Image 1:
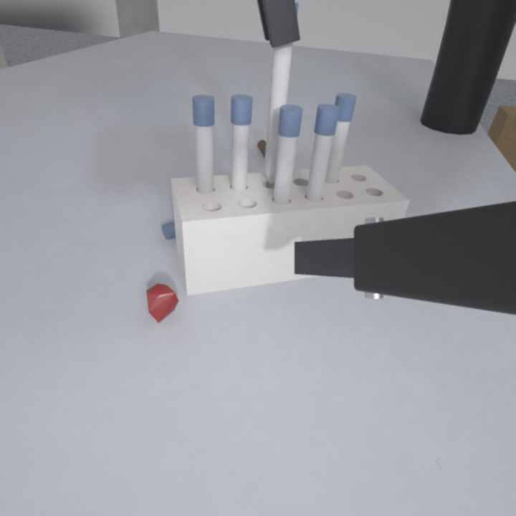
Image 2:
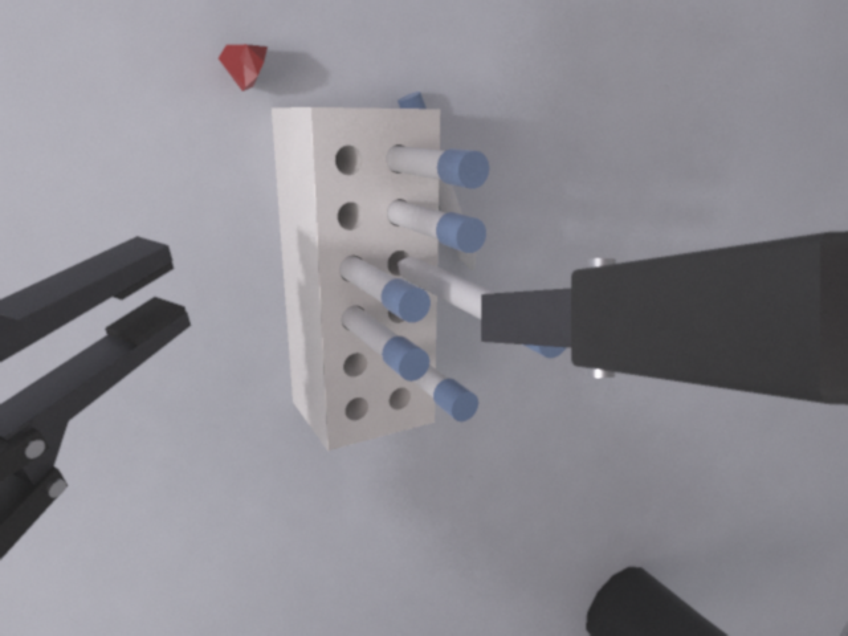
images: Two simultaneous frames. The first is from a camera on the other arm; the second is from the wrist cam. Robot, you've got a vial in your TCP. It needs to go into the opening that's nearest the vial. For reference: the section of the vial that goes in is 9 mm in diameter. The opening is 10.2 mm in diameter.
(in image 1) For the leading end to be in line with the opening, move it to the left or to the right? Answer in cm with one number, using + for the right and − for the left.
0.00
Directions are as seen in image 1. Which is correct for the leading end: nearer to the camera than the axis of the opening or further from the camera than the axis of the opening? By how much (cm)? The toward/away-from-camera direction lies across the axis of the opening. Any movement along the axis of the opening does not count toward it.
0.00 cm
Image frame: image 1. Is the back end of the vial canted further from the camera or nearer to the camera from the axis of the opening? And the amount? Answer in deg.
0.2° nearer
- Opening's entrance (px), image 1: (270,184)
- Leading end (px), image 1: (270,182)
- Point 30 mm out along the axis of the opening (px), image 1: (275,134)
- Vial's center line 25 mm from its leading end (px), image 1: (274,141)
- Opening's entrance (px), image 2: (399,263)
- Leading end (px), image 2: (400,263)
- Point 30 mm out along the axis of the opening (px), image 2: (438,282)
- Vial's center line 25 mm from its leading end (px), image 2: (432,279)
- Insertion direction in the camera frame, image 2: [-0.48, -0.29, 0.83]
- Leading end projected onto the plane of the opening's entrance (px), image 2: (399,263)
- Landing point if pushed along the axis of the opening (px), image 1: (270,184)
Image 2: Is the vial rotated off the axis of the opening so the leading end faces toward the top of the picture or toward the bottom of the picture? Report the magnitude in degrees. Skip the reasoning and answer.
0.0°
